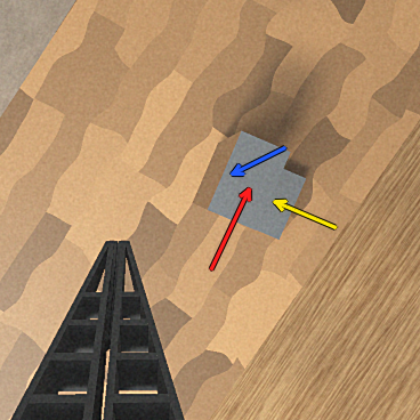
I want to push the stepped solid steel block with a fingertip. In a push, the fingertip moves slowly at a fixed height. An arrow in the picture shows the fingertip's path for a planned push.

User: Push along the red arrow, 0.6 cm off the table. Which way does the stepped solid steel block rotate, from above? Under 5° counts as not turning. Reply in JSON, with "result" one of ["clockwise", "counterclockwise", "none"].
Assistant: {"result": "counterclockwise"}

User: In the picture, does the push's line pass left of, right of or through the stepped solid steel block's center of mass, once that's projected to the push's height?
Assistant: Right of it

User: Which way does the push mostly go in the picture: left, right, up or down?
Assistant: up

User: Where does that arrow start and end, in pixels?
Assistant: From [211, 268] to [249, 189]
